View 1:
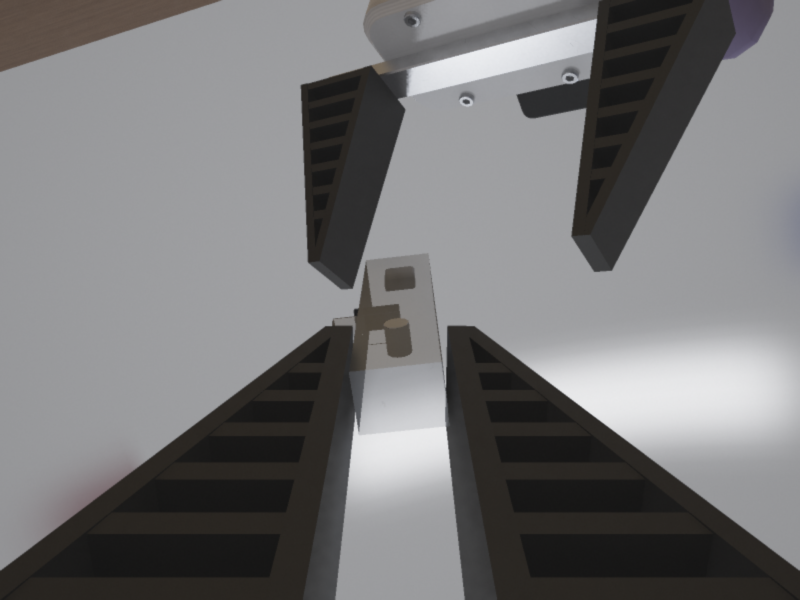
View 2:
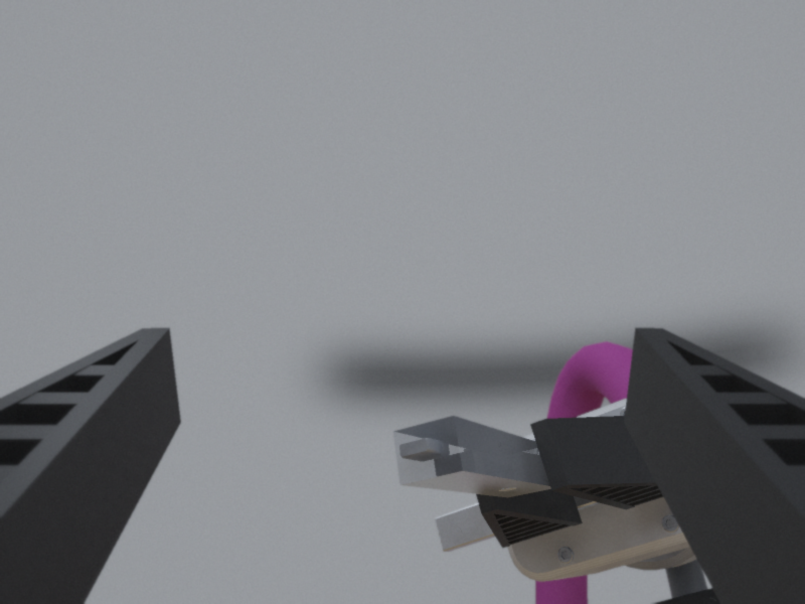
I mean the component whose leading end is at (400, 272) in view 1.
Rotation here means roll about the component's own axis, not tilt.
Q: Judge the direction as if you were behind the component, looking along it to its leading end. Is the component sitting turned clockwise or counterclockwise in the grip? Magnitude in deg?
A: counterclockwise, 6.7°
